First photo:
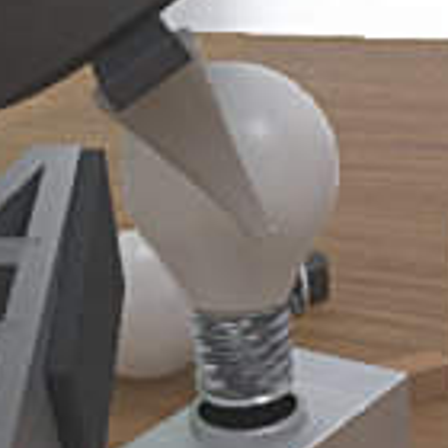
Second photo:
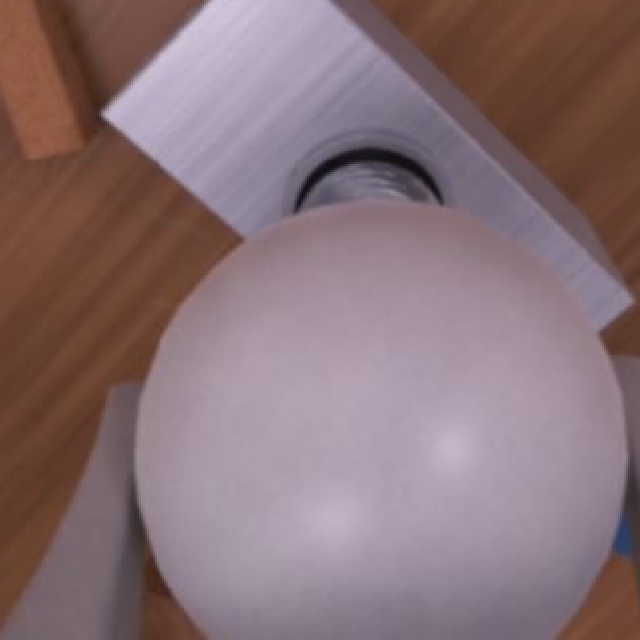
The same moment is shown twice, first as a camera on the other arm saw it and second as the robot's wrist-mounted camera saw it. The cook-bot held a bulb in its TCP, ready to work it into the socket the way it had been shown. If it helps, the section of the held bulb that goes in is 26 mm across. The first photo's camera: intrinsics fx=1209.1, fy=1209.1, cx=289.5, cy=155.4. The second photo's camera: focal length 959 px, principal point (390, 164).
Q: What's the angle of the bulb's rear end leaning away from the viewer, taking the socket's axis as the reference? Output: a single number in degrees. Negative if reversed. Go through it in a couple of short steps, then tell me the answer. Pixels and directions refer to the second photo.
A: If it were straight, the bulb would be seen about 24° from end-on
It's seen about 24° from end-on
Its rear end leans 24 - 24 = 0°
Answer: 0
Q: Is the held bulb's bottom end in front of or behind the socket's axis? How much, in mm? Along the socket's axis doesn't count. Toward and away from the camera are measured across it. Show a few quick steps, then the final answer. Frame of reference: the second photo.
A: The second photo: leading end at (370, 230), socket at (369, 218)
The first photo: leading end at (245, 387), socket at (247, 405)
Let g be the gap along the axis, d the offset away from the second photo's camera, and s the offset to the right in the second photo
s ≈ 0.0 mm
In the second photo it looks 2.1 mm out along the axis: 0.4 g + 0.92 d = 2.1
In the first photo it looks 4.8 mm out along the axis: 0.9 g - 0.06 d - 0.43 s = 4.8
Solving: g = 5.3 mm, d = 0.0 mm
Answer: 0.0 mm
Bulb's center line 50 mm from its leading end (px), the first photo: (232, 202)
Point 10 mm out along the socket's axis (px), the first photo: (244, 370)
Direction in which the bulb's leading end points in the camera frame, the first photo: [0.06, 0.97, 0.25]
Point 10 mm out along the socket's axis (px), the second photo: (370, 242)
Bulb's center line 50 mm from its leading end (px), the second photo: (379, 396)
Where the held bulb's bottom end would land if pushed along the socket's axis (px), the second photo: (369, 218)
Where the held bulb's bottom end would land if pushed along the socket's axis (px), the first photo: (247, 406)
